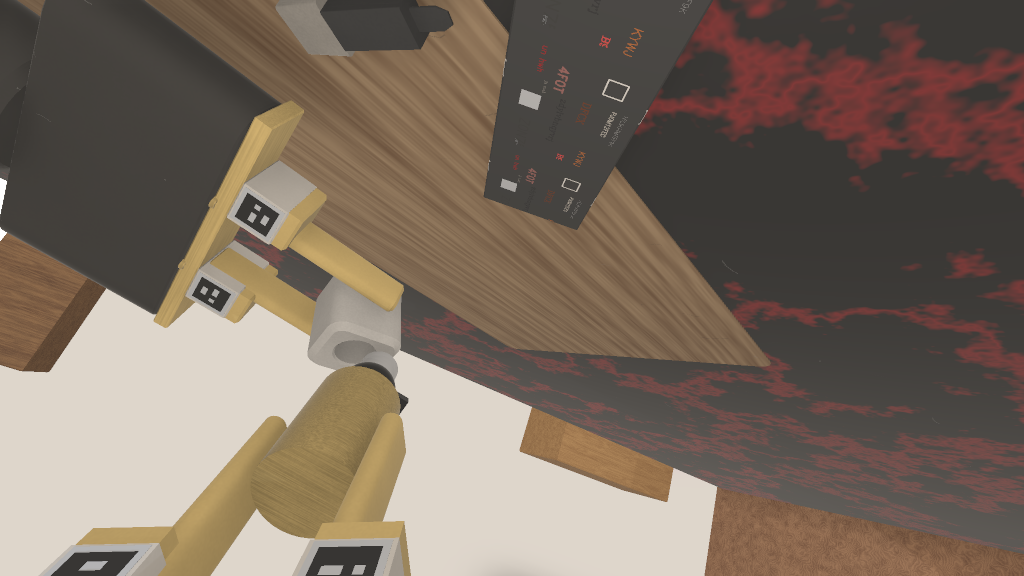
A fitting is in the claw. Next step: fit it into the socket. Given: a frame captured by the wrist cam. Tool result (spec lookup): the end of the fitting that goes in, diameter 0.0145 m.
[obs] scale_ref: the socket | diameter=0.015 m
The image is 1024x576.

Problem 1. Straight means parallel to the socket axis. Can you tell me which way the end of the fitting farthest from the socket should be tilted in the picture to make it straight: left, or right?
Right
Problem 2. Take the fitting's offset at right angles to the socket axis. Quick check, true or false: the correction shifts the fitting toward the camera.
True
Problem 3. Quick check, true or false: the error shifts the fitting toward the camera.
False
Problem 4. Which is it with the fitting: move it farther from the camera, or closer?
Move it closer to the camera, 3.1 mm.
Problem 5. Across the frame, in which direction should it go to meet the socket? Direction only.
left
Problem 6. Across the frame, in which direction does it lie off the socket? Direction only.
right
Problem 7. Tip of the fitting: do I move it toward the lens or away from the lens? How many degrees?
Toward the lens, 25°
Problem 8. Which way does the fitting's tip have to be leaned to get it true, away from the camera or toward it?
Toward
